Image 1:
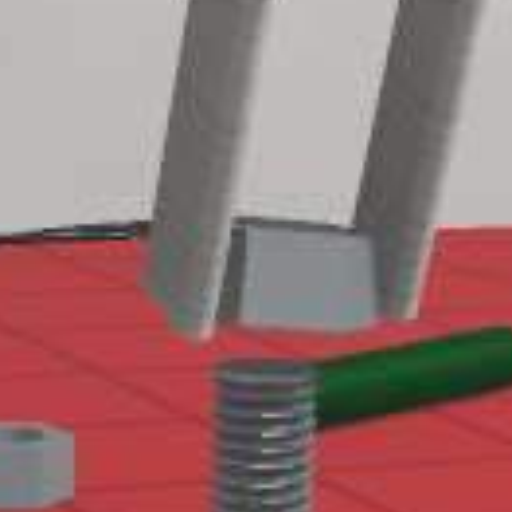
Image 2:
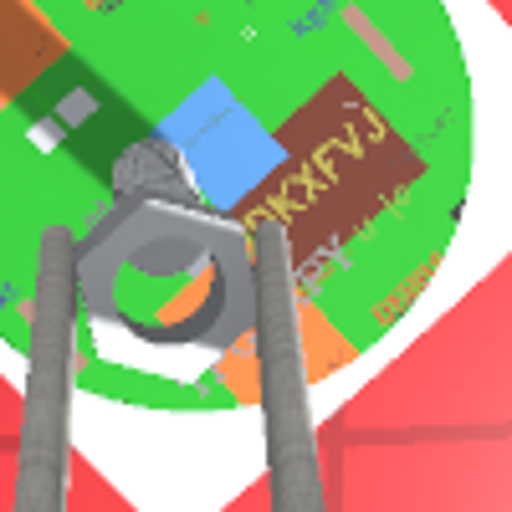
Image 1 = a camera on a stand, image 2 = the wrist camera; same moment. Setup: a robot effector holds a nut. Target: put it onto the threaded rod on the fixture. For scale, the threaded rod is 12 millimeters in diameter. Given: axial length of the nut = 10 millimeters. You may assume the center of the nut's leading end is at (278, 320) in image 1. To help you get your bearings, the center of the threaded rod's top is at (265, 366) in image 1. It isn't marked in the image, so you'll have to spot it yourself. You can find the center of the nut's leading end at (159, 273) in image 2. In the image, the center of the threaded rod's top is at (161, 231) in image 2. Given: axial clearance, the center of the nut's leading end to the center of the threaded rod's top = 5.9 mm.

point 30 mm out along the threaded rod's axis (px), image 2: (172, 289)
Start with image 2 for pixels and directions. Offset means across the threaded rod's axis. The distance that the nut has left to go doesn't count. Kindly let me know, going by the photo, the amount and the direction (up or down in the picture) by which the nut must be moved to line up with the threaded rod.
Up, 4.0 mm
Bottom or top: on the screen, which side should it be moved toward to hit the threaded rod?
top
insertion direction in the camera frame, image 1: [-0.04, 0.98, 0.18]
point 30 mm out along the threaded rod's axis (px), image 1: (273, 93)
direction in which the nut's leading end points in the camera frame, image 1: [-0.10, 0.99, 0.11]
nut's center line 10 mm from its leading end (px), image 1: (287, 228)
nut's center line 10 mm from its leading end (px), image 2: (169, 291)
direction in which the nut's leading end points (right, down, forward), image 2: [-0.13, 0.00, 0.99]
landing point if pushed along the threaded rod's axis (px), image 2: (157, 263)
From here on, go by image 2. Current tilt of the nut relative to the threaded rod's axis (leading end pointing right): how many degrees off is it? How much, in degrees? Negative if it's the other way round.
-5
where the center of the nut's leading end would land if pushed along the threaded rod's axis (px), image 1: (277, 373)
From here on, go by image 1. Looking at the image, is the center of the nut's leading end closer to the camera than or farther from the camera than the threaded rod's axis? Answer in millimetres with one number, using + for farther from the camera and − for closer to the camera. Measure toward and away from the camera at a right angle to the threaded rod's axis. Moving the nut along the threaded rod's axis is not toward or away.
-3.8
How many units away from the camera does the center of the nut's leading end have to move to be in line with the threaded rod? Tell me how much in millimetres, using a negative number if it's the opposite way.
3.8
